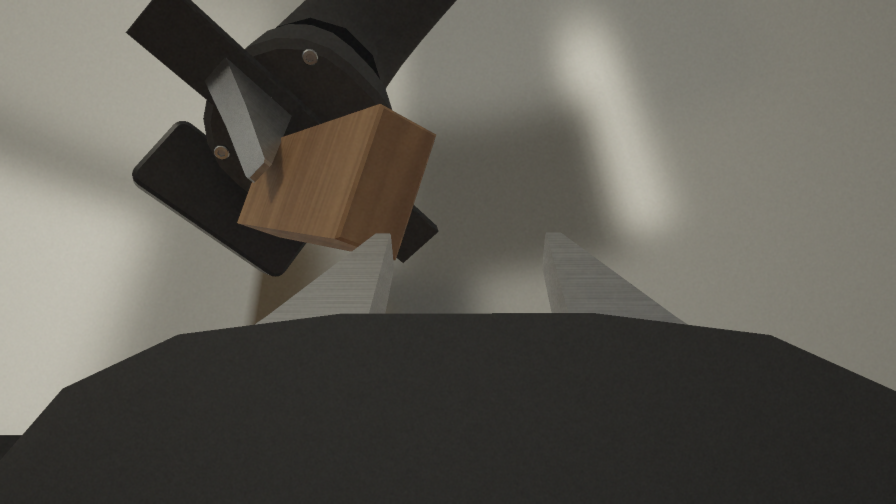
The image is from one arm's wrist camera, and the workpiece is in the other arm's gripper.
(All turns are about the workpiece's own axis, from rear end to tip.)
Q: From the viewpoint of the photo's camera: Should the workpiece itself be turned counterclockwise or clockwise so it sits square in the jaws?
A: Clockwise
